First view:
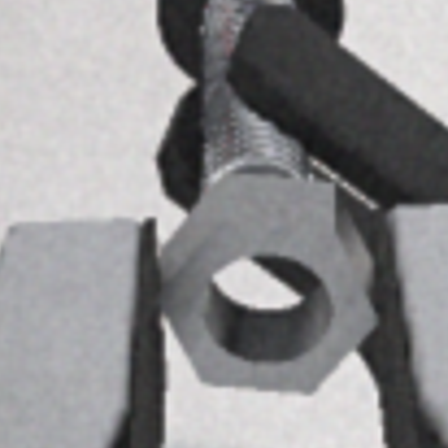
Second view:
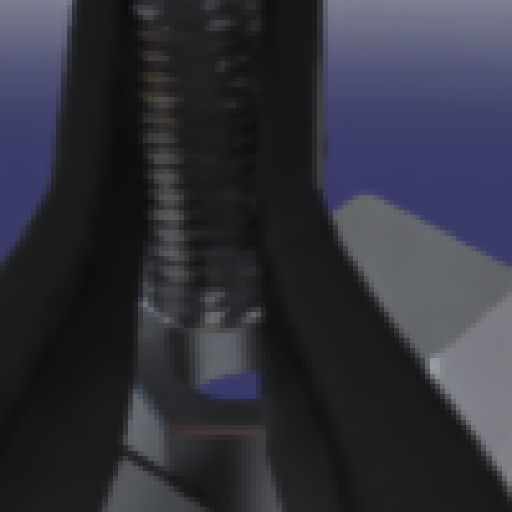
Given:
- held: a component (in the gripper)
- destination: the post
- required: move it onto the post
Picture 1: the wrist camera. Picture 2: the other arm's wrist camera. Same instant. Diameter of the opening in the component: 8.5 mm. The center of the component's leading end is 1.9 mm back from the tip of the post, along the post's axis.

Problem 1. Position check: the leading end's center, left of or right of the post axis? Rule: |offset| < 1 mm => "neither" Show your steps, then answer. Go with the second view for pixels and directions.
Leading end at (242, 340), post at (212, 285)
Gap along the axis ≈ 1.9 mm
Pushed straight on, it lands at (242, 314)
Its miss has a component of 29.0 px right
Scale that way ≈ 18.65 px/mm
Offset = 29.0 / 18.65 = 1.6 mm
So: right

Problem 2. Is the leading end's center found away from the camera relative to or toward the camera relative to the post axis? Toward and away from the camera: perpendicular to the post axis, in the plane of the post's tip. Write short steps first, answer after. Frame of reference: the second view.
The second view: leading end at (242, 340), post at (212, 285)
The first view: leading end at (268, 256), post at (257, 208)
Let g be the gap along the axis, d the offset away from the second view's camera, and s the offset to the right in the second view
s ≈ 1.6 mm
In the second view it looks 3.0 mm out along the axis: 0.74 g - 0.67 d + 0.01 s = 3.0
In the first view it looks 0.7 mm across the axis (right is positive): -0.73 d - 0.68 s = 0.7
Solving: g = 1.8 mm, d = -2.4 mm
So: toward

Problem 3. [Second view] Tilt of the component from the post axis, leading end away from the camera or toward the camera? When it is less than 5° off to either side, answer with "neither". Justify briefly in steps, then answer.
Leading end at (242, 340)
10 mm back along its center line: (249, 468)
If it were straight, that would be at (246, 473)
The difference has a component of 4.7 px away from the camera
At about 13.3 px/mm, that's 4.7 / 13.3 = 0.4 mm
Its rear end leans asin(0.4 / 10) = 2° that way, so its leading end points toward the camera
So: neither
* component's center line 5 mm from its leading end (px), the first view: (267, 295)
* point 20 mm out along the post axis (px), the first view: (263, 377)
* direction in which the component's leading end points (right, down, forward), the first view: [0.01, -0.47, 0.88]
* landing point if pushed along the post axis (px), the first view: (268, 242)
